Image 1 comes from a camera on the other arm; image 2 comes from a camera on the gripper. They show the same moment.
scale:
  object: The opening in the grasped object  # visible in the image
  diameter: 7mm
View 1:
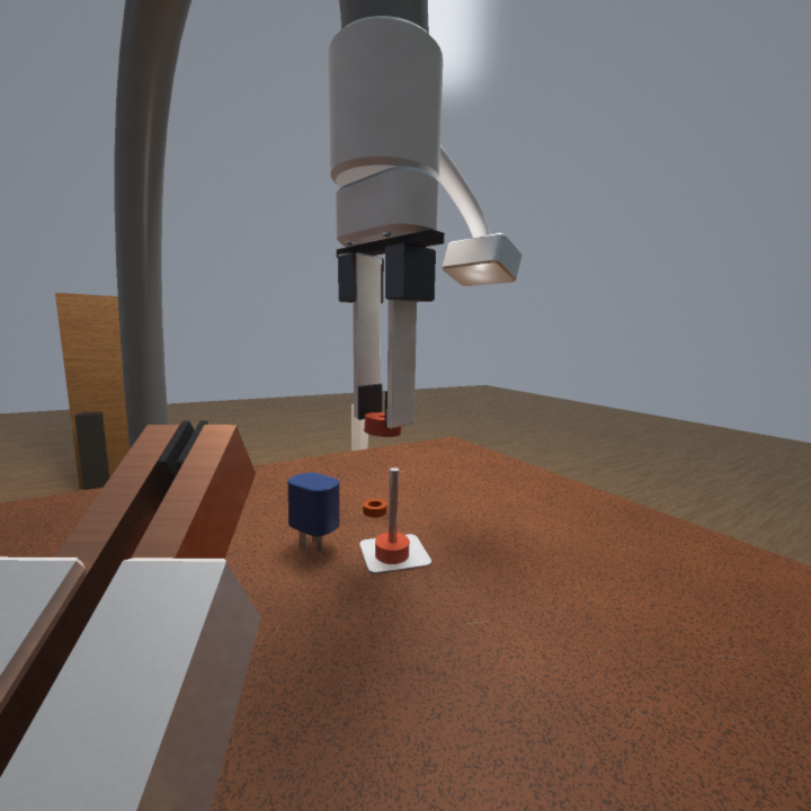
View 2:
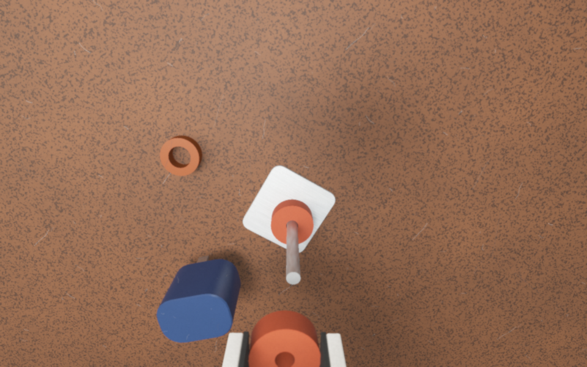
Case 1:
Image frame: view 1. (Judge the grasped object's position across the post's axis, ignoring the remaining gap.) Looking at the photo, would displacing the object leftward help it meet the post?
No

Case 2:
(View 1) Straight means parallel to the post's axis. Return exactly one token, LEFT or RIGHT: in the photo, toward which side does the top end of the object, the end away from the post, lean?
RIGHT

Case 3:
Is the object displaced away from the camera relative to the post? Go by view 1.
No

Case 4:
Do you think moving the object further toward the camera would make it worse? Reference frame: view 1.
Yes
